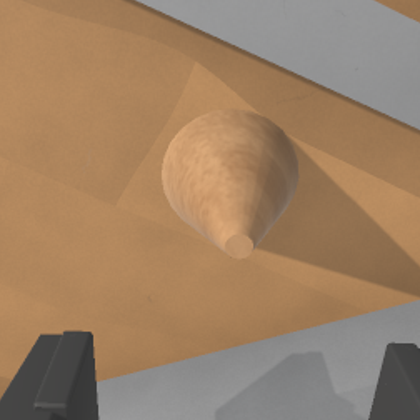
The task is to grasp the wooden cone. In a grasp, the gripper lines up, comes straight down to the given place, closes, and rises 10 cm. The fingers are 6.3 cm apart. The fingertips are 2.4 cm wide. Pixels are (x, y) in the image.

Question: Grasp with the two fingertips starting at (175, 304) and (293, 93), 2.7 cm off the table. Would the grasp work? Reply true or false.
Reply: true
